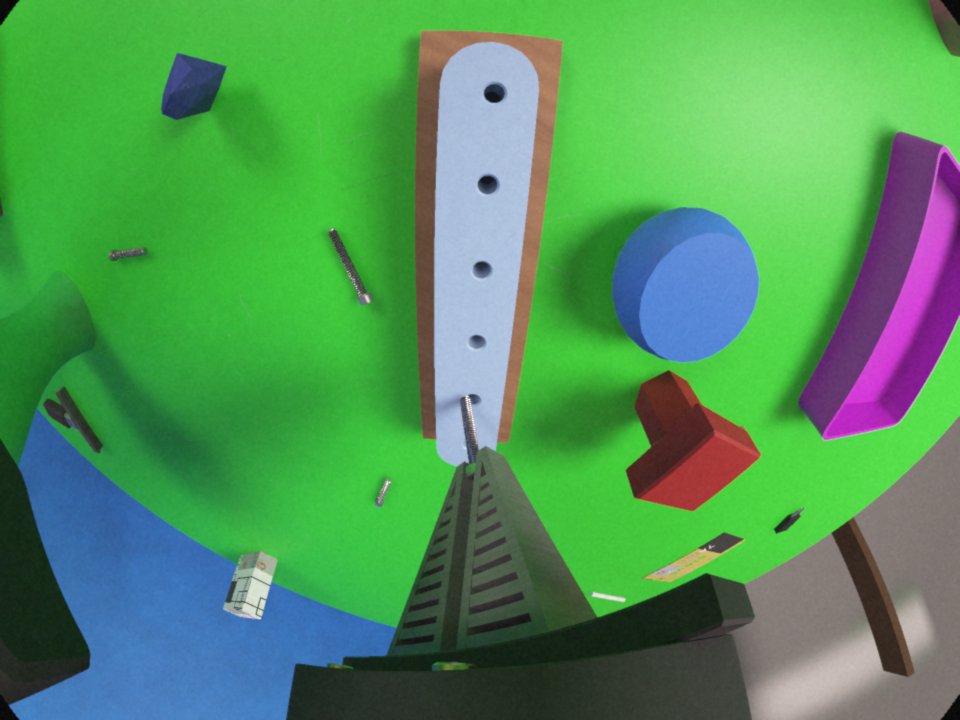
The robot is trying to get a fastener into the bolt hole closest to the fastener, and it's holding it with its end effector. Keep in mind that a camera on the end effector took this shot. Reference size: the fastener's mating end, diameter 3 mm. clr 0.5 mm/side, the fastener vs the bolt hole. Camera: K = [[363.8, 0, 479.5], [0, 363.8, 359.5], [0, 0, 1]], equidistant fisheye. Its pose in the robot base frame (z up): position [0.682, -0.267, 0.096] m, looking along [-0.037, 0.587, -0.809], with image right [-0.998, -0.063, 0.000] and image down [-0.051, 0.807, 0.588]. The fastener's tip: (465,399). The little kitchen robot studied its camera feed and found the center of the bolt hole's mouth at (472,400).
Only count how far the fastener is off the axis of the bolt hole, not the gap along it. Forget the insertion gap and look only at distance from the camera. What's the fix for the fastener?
Move it away from the camera.
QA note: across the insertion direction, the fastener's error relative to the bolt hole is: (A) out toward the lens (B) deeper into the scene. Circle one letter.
A
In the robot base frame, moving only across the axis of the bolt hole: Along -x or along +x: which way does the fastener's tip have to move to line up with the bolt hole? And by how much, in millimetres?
-x, 2 mm
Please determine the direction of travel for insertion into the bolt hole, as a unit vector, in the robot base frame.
[0.00, 0.00, -1.00]
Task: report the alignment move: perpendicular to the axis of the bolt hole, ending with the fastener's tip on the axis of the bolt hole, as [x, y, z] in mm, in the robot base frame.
[-2.1, 0.7, 0.0]
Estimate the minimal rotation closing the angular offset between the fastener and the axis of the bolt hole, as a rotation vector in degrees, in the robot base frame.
[6, 8, 0]
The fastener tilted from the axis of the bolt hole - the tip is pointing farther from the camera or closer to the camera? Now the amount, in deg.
closer, 6°
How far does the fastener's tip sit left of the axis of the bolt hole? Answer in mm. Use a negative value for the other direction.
2
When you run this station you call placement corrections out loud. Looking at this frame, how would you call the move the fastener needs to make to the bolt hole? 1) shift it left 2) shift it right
2
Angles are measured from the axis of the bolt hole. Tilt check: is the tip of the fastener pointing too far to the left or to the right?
left
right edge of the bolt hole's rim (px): (479,400)
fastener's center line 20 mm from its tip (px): (474,461)
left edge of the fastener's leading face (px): (459,399)
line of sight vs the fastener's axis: 49°
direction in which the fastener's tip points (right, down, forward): [-0.14, -0.67, 0.73]
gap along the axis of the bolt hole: 0 mm
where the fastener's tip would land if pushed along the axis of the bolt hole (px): (465,398)
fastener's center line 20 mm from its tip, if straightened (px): (462,456)
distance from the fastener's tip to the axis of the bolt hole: 2 mm
